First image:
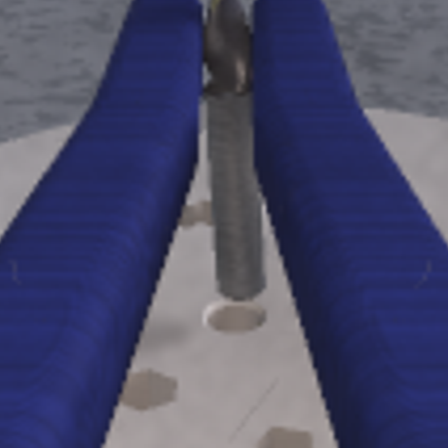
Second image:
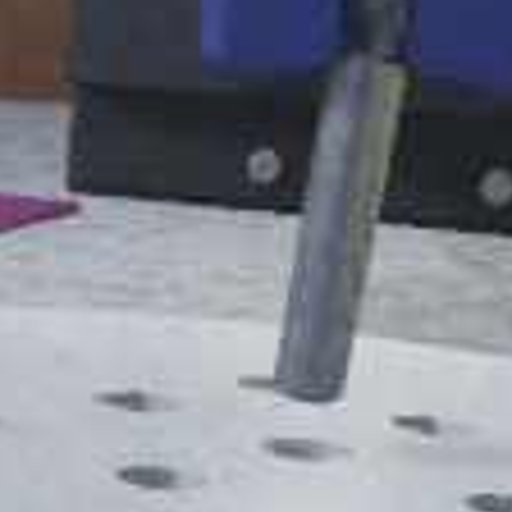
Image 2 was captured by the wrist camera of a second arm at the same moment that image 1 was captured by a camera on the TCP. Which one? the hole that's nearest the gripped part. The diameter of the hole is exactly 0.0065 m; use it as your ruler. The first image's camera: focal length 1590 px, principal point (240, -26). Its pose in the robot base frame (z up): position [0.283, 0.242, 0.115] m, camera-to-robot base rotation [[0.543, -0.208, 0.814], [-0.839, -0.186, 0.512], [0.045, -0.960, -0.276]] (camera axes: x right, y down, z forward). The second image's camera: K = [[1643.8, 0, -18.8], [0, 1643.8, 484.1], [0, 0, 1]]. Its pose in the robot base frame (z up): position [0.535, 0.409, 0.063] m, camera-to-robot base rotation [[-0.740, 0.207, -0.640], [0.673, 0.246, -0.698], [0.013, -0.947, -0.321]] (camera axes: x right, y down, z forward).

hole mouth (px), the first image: (234, 315)
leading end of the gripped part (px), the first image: (241, 290)
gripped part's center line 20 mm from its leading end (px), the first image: (232, 140)
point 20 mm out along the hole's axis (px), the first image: (234, 167)
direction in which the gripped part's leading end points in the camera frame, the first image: [0.05, 0.94, 0.35]
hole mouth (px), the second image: (308, 449)
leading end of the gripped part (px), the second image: (306, 396)
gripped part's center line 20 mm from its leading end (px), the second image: (352, 148)
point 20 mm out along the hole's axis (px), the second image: (341, 201)
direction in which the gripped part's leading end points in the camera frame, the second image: [-0.13, 0.95, 0.27]
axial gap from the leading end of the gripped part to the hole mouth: 0.004 m
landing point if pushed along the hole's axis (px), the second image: (299, 445)
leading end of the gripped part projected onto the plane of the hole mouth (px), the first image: (241, 320)

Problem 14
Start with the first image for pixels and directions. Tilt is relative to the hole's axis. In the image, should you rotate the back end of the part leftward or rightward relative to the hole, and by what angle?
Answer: Rightward, 3°
